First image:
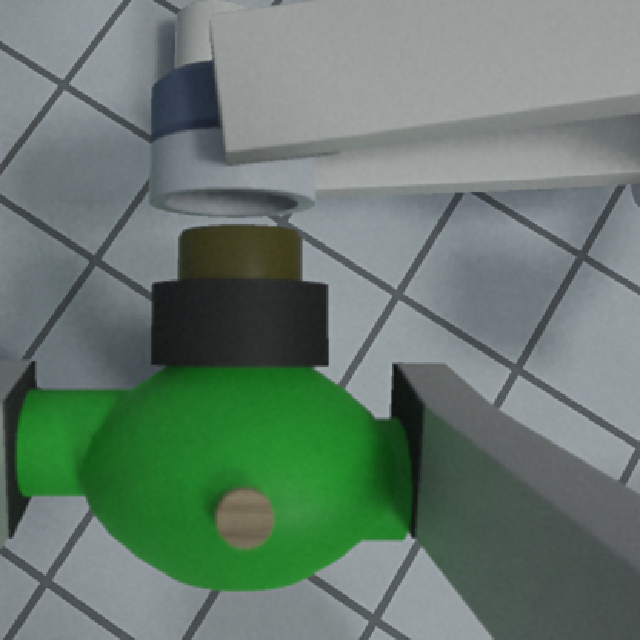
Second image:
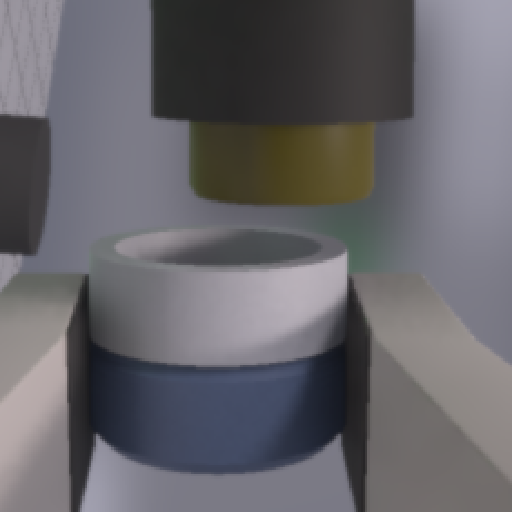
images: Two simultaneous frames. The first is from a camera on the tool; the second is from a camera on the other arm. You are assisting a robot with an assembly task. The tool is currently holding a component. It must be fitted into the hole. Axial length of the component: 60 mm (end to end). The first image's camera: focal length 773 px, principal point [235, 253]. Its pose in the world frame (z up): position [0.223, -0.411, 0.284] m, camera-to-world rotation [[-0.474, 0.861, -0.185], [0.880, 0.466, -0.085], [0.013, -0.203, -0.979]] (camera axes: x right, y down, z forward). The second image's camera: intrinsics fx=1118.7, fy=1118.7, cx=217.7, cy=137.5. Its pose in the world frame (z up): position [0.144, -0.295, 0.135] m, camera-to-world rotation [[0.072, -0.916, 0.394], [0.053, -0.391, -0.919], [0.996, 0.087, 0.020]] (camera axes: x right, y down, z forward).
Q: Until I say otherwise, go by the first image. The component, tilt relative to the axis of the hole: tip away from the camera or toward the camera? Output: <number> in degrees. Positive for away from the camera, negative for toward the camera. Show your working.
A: Tip at [240, 233]
50 mm back along its center line: [238, 513]
If it were straight, that would be at [238, 513]
The difference has a component of 0.0 px away from the camera
At about 1.24 px/mm, that's 0.0 / 1.24 = 0.0 mm
Its rear end leans asin(0.0 / 50) = 0° that way
Answer: 0
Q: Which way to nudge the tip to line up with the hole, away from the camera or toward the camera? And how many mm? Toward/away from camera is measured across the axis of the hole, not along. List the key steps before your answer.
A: The first image: tip at [240, 233], hole at [232, 204]
The second image: tip at [281, 193], hole at [218, 245]
Let g be the gap along the axis, d the offset away from the first image's camera, and s the offset to the right in the first image
s ≈ 1.6 mm
In the first image it looks 5.3 mm out along the axis: 0.98 g + 0.18 d = 5.3
In the second image it looks 7.8 mm across the axis (right is positive): -1.0 d + 0.03 s = 7.8
Solving: g = 6.8 mm, d = -7.8 mm
Answer: Away, 7.8 mm
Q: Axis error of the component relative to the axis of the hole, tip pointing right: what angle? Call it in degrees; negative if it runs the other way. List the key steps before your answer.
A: Tip at [240, 233]
50 mm back along its center line: [238, 513]
If it were straight, that would be at [238, 513]
The difference has a component of 0.0 px left
At about 5.67 px/mm, that's 0.0 / 5.67 = 0.0 mm
Its rear end leans asin(0.0 / 50) = 0° that way
Answer: 0
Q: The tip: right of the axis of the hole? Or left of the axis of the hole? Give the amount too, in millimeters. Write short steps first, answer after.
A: Tip at [240, 233], hole at [232, 204]
Gap along the axis ≈ 6.8 mm
Pushed straight in, it lands at [240, 196]
Its miss has a component of 8.3 px right
Scale that way ≈ 5.27 px/mm
Offset = 8.3 / 5.27 = 1.6 mm
Answer: Right, 1.6 mm
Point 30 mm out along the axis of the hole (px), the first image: [230, 359]
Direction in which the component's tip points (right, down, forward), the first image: [0.01, -0.99, 0.12]
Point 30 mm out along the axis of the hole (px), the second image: [218, 5]
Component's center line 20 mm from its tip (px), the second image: [281, 31]
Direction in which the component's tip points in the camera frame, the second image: [0.00, 1.00, 0.08]
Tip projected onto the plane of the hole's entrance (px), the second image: [280, 247]
